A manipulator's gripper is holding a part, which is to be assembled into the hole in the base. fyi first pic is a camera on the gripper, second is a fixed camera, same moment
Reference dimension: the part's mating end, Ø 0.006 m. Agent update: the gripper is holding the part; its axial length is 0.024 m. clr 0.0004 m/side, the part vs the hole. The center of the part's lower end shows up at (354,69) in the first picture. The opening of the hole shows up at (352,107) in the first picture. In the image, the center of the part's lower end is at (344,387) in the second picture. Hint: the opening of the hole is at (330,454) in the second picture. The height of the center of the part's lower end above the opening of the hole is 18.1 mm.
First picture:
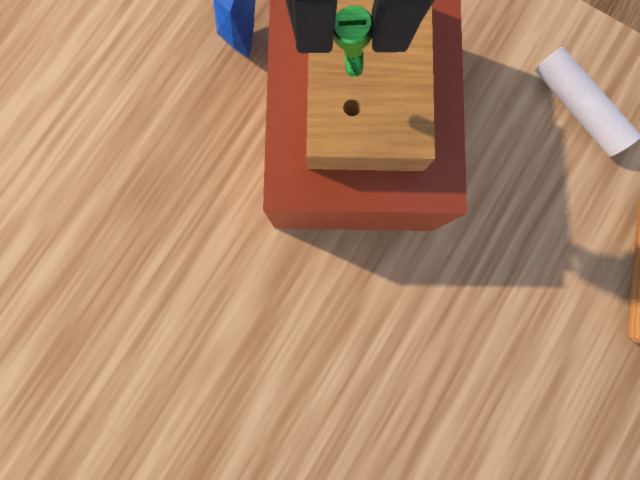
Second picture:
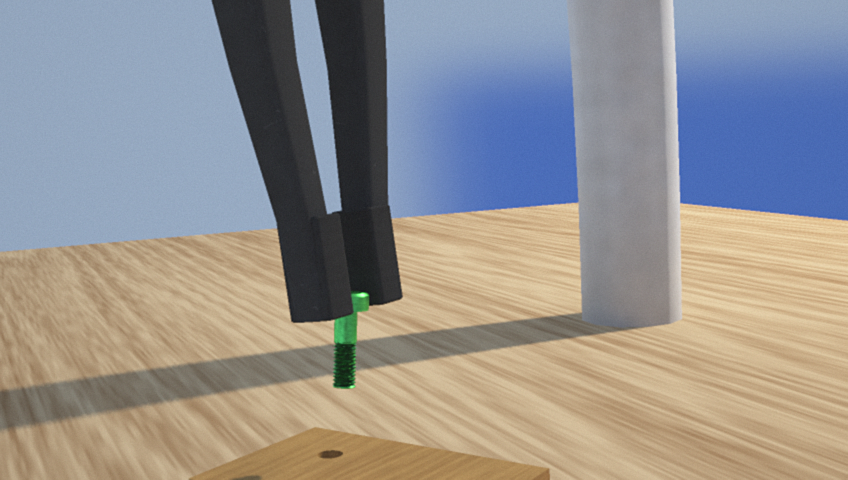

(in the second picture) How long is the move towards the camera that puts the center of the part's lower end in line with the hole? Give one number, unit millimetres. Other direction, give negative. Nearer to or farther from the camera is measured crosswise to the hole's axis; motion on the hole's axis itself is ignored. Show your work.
The second picture: lower end at (344,387), hole at (330,454)
The first picture: lower end at (354,69), hole at (352,107)
Let g be the gap along the axis, d the offset away from the second picture's camera, and s the offset to the right in the second picture
s ≈ 4.4 mm
In the second picture it looks 16.4 mm out along the axis: 0.95 g + 0.31 d = 16.4
In the first picture it looks 12.1 mm out along the axis: 0.43 g - 0.7 d + 0.57 s = 12.1
Solving: g = 18.1 mm, d = -2.6 mm
So: -2.6

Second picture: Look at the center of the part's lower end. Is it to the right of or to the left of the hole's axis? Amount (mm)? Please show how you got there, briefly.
Lower end at (344,387), hole at (330,454)
Gap along the axis ≈ 18.1 mm
Pushed straight in, it lands at (347,456)
Its miss has a component of 17.4 px to the right
Scale that way ≈ 3.92 px/mm
Offset = 17.4 / 3.92 = 4.4 mm
So: Right, 4.4 mm

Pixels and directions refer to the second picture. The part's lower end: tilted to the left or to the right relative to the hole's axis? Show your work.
Lower end at (344,387)
10 mm back along its center line: (345,347)
If it were straight, that would be at (342,348)
The difference has a component of 3.1 px to the right
At about 3.98 px/mm, that's 3.1 / 3.98 = 0.8 mm
Its top leans asin(0.8 / 10) = 5° that way, so its lower end points to the left
So: Left

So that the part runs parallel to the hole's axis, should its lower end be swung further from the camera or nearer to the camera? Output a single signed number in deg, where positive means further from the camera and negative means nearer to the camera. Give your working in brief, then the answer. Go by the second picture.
If it were straight, the part would be seen about 75° from end-on
It's seen about 81° from end-on
Its top leans 81 - 75 = 6° further from the camera, so its lower end points nearer to the camera
So: +6
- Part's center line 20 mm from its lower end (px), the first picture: (352,31)
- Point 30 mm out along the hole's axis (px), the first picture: (361,63)
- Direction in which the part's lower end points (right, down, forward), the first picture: [0.11, 0.12, 0.99]
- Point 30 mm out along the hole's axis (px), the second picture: (324,339)
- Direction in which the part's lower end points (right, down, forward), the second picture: [-0.03, 1.00, 0.02]
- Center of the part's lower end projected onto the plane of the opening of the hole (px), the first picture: (349,94)
